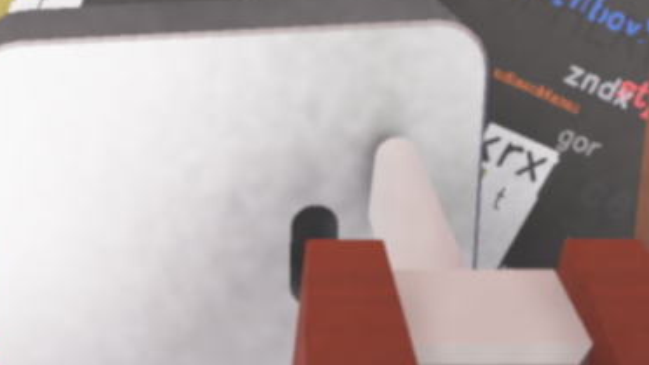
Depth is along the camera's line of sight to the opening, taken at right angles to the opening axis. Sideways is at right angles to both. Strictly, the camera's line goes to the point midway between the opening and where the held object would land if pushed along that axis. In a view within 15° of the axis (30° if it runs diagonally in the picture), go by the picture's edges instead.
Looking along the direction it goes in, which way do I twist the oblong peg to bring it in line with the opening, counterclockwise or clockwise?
Twist it 3° counterclockwise.
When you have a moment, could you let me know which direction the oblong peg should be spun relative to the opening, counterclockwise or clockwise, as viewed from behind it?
Counterclockwise
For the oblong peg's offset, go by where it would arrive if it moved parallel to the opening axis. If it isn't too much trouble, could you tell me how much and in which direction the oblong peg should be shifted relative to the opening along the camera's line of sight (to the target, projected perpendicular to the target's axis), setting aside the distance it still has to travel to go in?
4 mm away from the camera
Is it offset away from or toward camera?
Toward
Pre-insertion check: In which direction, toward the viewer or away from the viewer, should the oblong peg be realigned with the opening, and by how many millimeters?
Away from the viewer, 4 mm
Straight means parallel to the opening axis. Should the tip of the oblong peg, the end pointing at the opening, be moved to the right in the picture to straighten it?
No
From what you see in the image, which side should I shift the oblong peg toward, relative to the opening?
The left
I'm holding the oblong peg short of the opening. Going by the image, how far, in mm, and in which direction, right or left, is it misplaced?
9 mm, right
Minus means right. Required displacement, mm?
9 mm
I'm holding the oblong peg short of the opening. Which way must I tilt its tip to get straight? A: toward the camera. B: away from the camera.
B
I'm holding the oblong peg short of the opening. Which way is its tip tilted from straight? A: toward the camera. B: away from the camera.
A
